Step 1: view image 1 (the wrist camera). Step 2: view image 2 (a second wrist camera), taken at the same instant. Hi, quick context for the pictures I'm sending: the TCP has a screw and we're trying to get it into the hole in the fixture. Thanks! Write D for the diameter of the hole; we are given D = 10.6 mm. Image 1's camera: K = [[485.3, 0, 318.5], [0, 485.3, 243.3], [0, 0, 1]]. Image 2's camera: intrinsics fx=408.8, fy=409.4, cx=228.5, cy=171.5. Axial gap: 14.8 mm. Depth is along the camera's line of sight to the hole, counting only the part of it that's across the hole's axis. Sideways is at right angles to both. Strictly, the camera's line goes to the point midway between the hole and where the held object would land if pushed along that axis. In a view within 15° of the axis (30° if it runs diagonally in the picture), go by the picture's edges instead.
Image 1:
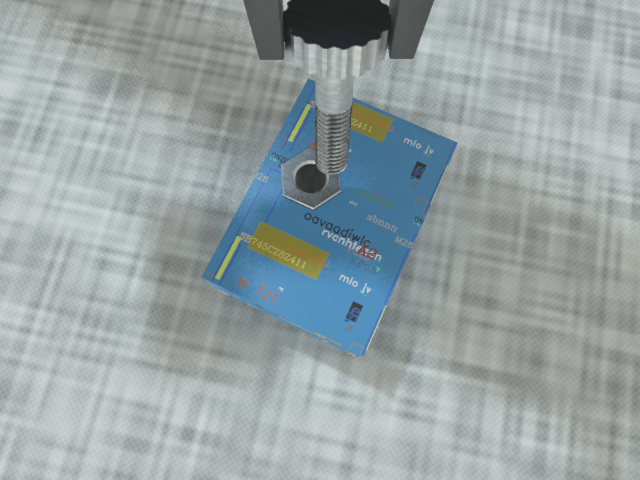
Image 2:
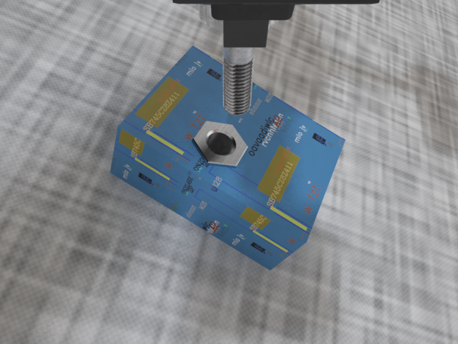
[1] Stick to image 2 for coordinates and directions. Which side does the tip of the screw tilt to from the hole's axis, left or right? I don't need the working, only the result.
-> Right
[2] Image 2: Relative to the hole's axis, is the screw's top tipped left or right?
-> Left
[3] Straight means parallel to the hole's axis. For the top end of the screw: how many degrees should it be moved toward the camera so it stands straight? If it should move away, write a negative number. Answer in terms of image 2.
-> -7°
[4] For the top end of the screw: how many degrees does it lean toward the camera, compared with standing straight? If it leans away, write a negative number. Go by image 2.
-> +7°
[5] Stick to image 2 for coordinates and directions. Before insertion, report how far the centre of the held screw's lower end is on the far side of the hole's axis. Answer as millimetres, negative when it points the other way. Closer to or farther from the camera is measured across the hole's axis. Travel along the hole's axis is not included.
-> 6.3
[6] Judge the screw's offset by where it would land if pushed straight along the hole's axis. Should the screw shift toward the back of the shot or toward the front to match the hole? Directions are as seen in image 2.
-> Toward the front
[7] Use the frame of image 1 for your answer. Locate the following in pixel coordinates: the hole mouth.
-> [310, 177]
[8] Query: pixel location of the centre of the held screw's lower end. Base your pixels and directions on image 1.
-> [331, 163]
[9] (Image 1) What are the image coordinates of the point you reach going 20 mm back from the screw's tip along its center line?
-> [333, 113]
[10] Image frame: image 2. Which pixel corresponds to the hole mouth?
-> [221, 142]
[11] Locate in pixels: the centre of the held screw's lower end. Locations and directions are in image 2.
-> [236, 105]
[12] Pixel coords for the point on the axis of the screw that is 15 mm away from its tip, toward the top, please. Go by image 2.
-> [237, 75]
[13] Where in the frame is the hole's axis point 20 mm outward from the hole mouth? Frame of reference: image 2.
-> [238, 109]
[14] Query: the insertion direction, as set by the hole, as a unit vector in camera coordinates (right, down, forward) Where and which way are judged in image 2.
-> [-0.32, 0.50, 0.80]
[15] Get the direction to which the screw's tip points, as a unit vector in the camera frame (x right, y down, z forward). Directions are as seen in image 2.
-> [0.00, 0.53, 0.85]
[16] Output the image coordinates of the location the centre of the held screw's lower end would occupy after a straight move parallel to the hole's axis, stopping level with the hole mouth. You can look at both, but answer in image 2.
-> [224, 129]
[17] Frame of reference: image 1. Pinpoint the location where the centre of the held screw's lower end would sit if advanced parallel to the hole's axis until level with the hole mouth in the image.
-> [329, 180]
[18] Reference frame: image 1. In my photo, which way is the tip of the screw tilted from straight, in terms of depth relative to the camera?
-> Toward the camera
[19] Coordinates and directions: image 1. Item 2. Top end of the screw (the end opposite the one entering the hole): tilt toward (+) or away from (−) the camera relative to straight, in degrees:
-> -18°
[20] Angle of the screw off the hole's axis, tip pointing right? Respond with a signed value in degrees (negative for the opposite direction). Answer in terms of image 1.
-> 1
